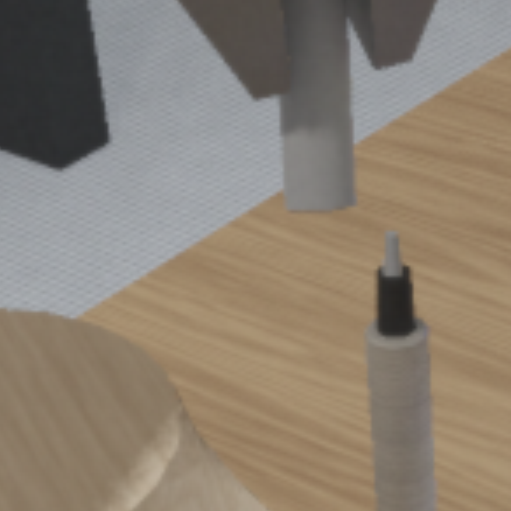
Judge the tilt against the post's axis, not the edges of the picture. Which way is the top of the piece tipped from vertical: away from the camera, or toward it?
away
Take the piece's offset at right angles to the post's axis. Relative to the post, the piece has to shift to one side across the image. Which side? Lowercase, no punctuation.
right
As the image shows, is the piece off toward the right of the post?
No
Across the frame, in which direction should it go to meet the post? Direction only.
right
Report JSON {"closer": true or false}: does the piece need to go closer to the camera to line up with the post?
{"closer": true}
